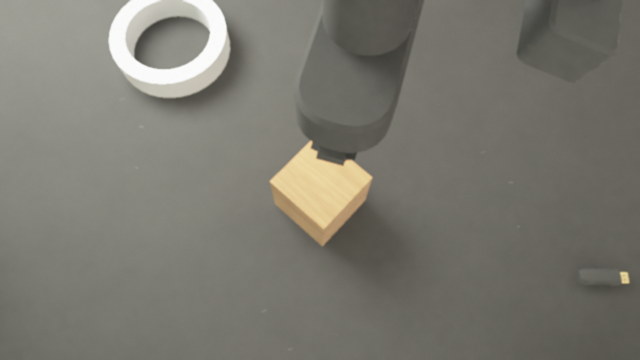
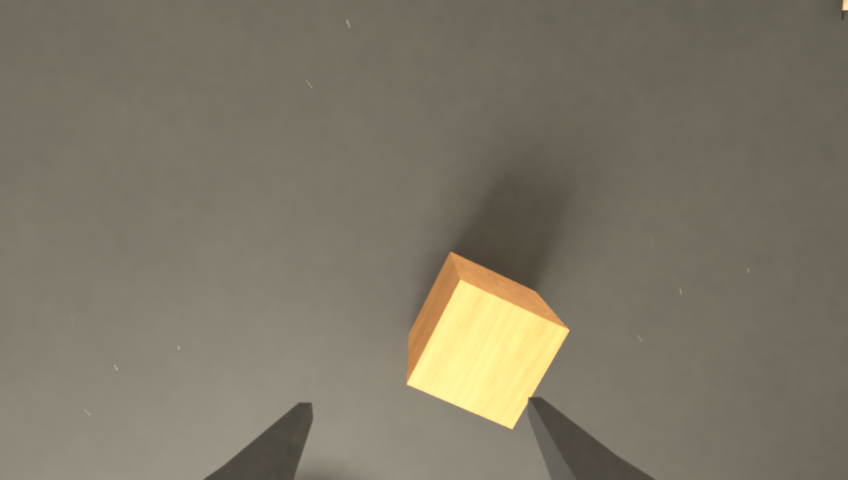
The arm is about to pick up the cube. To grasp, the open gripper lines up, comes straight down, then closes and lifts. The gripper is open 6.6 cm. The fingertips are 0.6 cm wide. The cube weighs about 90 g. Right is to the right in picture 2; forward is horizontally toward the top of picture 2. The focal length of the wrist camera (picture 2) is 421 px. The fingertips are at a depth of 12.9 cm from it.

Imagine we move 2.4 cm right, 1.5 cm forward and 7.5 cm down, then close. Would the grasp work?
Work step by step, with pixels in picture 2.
Open fingertips: (399, 287) and (537, 284)
Their height above the table: 3.3 cm
Way in: clear.
The fingers overlap it by 2.1 cm from their tips.
They meet a corner or a slope.
That's too steep for friction to hold.
Answer: No
